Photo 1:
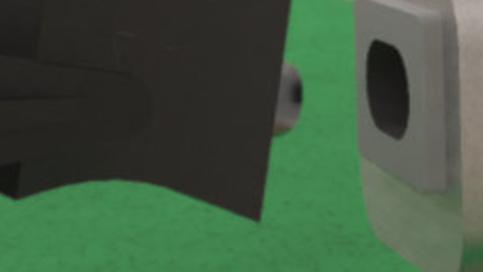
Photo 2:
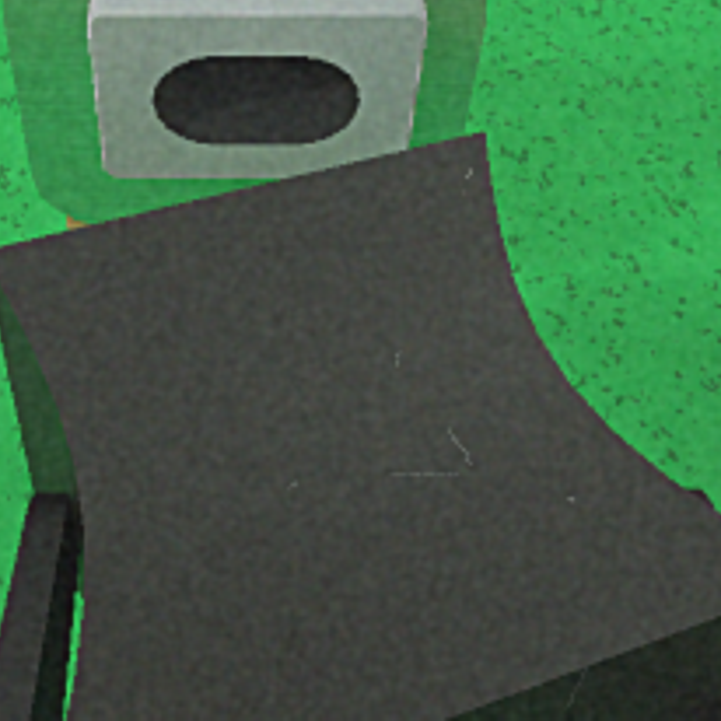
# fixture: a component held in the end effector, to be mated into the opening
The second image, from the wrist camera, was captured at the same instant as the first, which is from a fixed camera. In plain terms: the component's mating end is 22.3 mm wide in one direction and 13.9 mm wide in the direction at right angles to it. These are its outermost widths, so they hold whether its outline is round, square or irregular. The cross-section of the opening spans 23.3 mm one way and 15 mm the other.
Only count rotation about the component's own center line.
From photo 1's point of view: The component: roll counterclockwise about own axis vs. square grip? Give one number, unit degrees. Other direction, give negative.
2

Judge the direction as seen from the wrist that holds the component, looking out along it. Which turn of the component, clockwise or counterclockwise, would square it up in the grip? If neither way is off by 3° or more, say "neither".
neither

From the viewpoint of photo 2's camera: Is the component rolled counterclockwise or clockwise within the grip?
Counterclockwise
